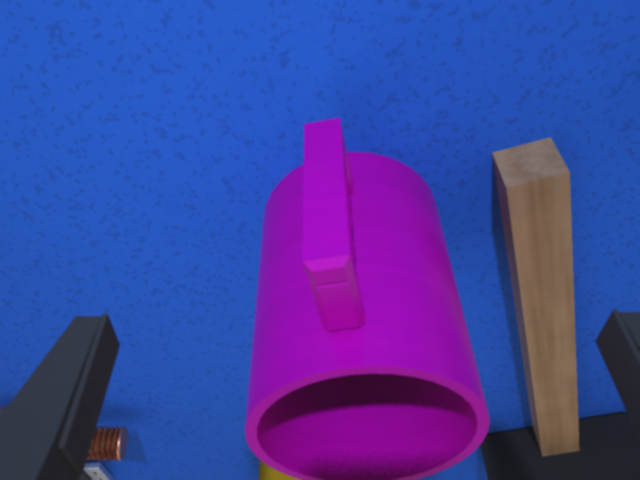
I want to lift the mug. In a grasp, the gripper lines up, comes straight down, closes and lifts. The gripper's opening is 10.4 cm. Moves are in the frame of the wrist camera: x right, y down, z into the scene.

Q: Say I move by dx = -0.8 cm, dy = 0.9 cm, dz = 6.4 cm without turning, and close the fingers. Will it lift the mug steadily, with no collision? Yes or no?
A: Yes
